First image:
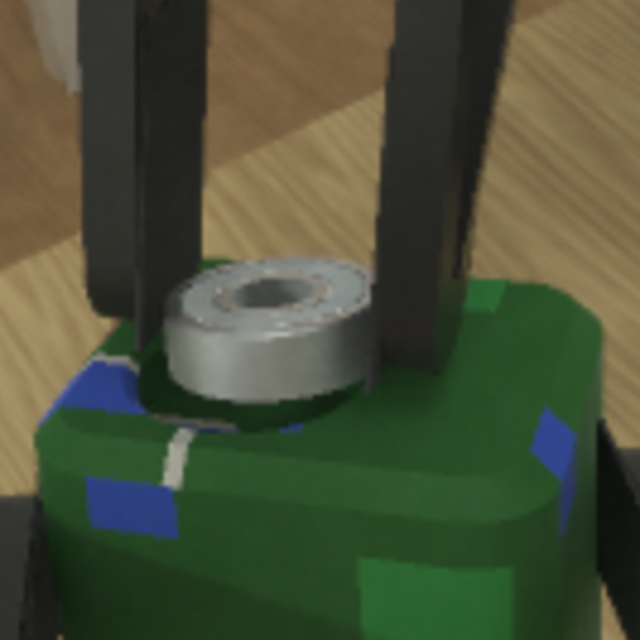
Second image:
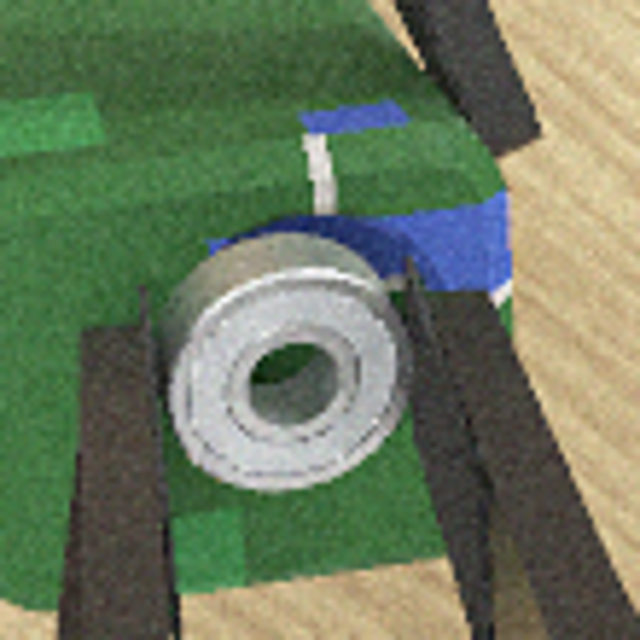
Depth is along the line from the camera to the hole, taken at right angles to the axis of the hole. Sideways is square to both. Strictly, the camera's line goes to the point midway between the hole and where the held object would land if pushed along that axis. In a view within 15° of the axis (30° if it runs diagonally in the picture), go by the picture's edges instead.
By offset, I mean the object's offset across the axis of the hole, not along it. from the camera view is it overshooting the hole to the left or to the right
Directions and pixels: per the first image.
to the right
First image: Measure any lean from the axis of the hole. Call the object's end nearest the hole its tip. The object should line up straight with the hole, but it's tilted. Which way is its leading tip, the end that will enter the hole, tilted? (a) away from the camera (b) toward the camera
b
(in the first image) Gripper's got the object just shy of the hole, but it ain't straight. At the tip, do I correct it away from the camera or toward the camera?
Away
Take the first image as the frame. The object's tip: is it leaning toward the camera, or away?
toward
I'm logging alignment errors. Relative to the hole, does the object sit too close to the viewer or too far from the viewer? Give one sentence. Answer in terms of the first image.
It sits too close to the viewer.
